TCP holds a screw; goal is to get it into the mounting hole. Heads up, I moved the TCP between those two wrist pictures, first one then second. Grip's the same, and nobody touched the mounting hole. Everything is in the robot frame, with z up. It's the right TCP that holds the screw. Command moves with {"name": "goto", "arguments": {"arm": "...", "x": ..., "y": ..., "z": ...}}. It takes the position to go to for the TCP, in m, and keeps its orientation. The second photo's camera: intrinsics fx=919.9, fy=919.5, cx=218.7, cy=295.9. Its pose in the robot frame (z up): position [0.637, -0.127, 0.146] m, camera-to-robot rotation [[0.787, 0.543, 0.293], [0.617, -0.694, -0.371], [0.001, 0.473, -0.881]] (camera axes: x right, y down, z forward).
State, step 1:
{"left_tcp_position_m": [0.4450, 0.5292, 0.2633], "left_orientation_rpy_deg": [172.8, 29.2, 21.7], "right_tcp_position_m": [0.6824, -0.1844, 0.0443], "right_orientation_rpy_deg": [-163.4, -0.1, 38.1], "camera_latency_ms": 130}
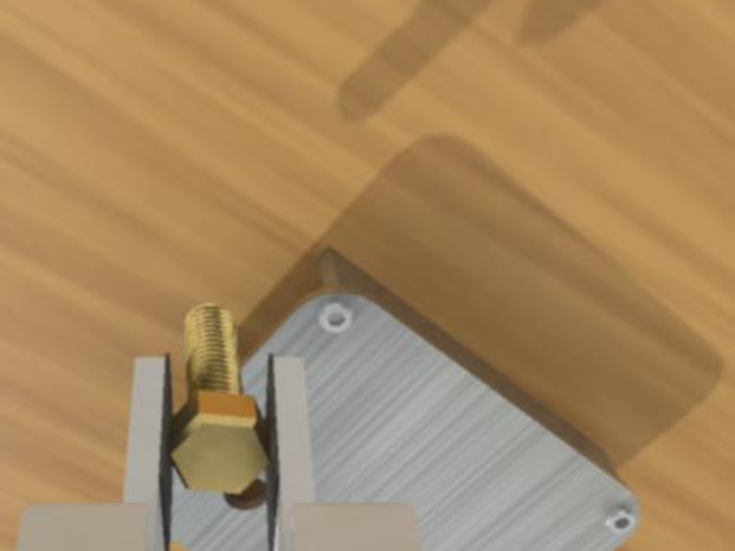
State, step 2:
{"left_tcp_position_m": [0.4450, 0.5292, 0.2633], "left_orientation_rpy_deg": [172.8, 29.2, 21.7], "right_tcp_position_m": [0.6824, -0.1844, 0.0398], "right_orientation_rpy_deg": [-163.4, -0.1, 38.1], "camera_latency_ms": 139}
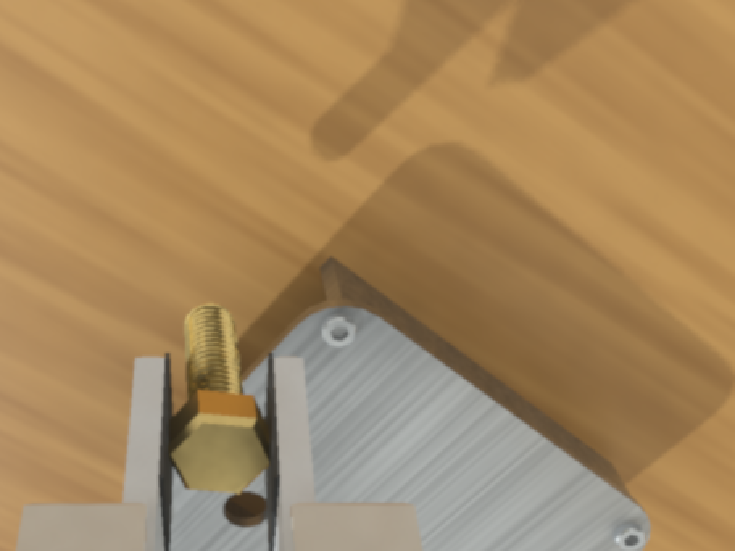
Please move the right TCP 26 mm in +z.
{"name": "goto", "arguments": {"arm": "right", "x": 0.6824, "y": -0.1844, "z": 0.0658}}
